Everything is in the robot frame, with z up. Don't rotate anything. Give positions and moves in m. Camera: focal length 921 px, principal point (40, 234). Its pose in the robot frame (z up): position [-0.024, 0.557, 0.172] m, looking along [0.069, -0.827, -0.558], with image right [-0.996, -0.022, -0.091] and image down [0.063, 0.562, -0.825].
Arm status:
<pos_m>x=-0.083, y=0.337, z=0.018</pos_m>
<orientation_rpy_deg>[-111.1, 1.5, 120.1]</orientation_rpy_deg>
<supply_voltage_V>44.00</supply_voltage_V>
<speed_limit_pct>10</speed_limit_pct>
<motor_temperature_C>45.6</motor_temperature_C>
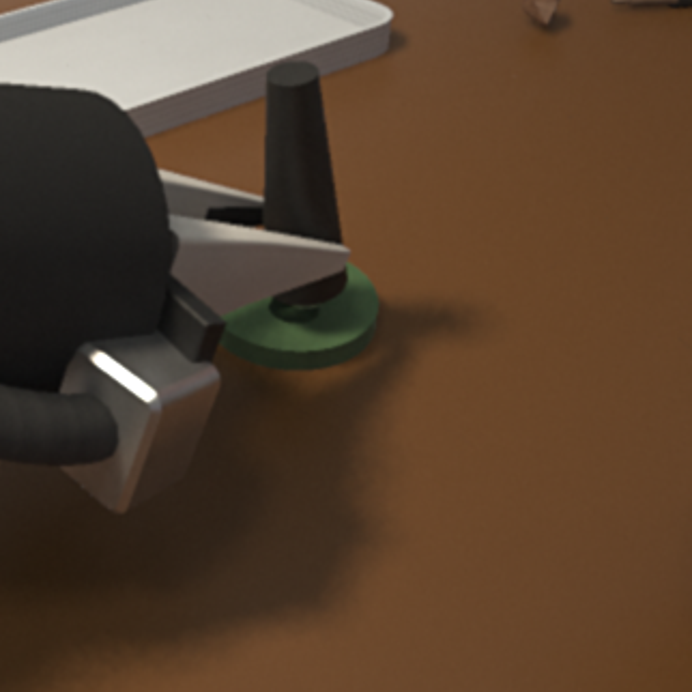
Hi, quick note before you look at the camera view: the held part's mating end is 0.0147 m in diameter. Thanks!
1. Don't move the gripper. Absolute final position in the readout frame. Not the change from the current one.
x=-0.083, y=0.337, z=0.018
